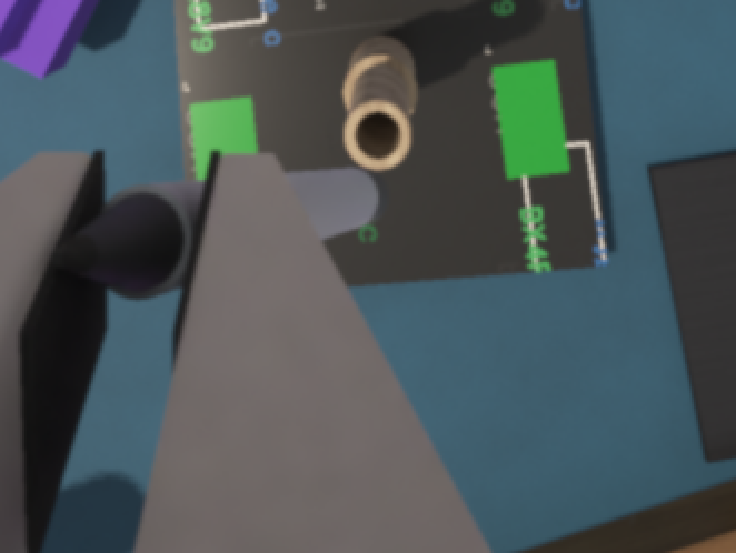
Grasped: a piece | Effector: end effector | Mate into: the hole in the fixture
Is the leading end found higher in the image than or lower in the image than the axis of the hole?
lower
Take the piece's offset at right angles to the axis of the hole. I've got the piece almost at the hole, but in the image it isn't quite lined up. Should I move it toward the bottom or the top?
top
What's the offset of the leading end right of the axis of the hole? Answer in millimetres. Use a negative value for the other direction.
-2
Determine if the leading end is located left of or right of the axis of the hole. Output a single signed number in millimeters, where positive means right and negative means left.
-2
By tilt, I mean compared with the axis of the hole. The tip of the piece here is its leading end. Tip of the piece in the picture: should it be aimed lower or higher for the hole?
higher
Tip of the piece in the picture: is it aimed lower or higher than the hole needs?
lower
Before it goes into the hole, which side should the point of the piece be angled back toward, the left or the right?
It should be angled back toward the left.
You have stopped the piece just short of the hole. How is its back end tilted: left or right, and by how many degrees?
Left, 9°
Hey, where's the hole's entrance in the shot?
[378, 135]
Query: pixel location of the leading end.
[363, 195]
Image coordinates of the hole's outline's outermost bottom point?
[378, 159]
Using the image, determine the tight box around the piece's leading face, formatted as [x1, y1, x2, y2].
[344, 174, 383, 216]
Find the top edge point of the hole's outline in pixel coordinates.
[378, 111]
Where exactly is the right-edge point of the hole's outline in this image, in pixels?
[401, 135]
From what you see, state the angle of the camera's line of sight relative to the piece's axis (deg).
11 degrees
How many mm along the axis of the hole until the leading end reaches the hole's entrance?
Can't tell exactly when looking along the axis: roughly 29 to 51 mm. A side view would help.
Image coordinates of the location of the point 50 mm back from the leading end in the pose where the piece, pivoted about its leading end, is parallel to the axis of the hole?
[351, 322]
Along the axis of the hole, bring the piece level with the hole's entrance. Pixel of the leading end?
[369, 142]
